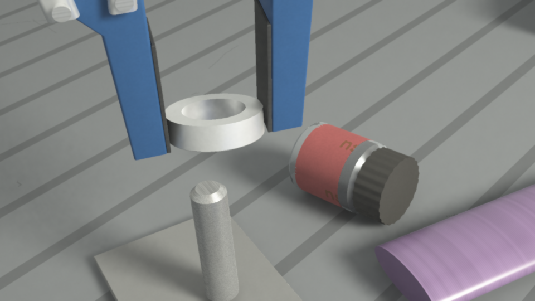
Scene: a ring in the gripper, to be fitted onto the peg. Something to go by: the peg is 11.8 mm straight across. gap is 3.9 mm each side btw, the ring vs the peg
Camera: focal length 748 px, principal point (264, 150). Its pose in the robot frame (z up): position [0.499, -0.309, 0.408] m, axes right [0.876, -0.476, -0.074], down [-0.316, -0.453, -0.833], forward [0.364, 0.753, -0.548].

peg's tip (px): (207, 187)
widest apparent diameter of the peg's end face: 25 px
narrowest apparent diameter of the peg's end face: 14 px
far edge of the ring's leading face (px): (212, 117)
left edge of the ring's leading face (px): (166, 138)
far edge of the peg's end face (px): (206, 180)
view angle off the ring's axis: 69.4 degrees
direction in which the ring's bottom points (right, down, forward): [0.06, 0.92, 0.38]
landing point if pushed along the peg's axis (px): (221, 174)
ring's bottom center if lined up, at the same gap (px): (201, 146)

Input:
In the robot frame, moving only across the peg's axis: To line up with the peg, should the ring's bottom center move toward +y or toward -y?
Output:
-y

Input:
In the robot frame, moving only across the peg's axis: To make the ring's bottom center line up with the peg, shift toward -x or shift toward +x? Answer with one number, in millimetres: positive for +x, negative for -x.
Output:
-7

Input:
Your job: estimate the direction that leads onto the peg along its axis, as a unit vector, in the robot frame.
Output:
[0.00, 0.00, -1.00]

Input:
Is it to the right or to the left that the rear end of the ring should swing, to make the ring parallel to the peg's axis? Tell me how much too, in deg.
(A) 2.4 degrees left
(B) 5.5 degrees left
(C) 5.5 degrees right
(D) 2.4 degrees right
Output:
A

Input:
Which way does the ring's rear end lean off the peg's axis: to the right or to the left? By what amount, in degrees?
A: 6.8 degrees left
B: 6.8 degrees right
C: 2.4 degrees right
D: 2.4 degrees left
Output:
C

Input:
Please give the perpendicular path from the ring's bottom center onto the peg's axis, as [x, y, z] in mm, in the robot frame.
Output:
[-6.7, -4.1, 0.0]

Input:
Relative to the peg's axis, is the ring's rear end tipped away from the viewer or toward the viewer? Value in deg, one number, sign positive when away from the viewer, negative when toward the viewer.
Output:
10.9

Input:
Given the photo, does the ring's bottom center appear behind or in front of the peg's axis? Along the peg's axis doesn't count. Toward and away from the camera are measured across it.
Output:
behind

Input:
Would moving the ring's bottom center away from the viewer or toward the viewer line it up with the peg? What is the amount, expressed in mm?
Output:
toward, 6 mm
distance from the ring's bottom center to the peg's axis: 8 mm
